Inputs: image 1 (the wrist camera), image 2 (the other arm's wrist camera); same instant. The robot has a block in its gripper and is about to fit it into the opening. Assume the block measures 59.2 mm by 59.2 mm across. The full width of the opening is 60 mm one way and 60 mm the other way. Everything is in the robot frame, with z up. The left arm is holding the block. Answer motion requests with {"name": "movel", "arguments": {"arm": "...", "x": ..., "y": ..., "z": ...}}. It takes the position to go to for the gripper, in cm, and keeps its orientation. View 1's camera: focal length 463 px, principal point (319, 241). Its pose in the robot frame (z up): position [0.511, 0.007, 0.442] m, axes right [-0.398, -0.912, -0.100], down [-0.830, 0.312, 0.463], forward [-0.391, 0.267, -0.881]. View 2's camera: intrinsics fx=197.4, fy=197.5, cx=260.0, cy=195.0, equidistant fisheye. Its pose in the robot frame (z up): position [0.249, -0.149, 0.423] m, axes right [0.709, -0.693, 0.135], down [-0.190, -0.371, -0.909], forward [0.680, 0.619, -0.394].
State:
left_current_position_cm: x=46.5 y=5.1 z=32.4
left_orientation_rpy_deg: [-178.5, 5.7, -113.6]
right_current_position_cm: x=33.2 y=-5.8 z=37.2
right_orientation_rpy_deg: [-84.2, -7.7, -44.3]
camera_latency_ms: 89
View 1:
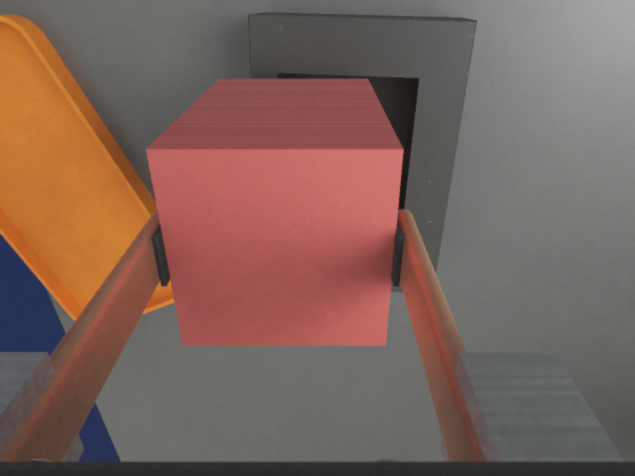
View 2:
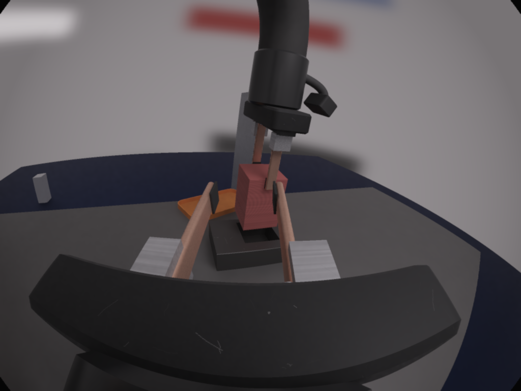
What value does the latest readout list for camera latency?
89 ms

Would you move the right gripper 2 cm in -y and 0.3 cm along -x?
{"name": "movel", "arguments": {"arm": "right", "x": 32.9, "y": -7.8, "z": 37.2}}
